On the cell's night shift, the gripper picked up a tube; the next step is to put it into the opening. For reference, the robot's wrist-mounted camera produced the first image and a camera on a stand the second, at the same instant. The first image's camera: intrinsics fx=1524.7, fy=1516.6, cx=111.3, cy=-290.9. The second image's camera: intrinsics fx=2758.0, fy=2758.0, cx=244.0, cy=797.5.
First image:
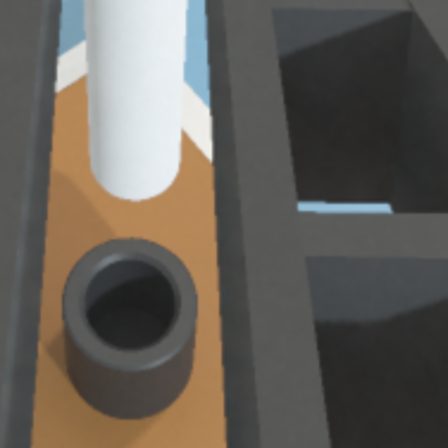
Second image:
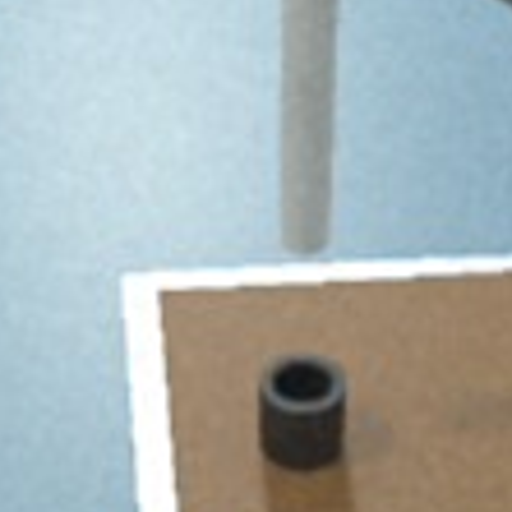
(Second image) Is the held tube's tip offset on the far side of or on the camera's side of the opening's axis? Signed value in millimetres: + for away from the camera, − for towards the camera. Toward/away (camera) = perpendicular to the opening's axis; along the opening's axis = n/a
+0.1
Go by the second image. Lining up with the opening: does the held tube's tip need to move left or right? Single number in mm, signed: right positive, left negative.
+0.5
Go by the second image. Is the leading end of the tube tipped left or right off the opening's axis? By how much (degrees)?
0 degrees
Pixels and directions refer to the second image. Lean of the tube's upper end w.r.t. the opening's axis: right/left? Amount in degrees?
0 degrees
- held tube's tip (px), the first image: (134, 158)
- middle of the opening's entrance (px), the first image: (129, 300)
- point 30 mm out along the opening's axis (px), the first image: (130, 189)
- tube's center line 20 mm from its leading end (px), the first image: (135, 62)
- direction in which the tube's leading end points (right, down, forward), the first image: [0.01, 0.71, 0.71]
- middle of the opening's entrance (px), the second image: (303, 381)
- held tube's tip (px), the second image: (303, 238)
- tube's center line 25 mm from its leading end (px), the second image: (306, 132)
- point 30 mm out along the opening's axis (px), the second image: (305, 267)
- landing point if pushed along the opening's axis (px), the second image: (300, 381)
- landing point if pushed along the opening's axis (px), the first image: (133, 299)
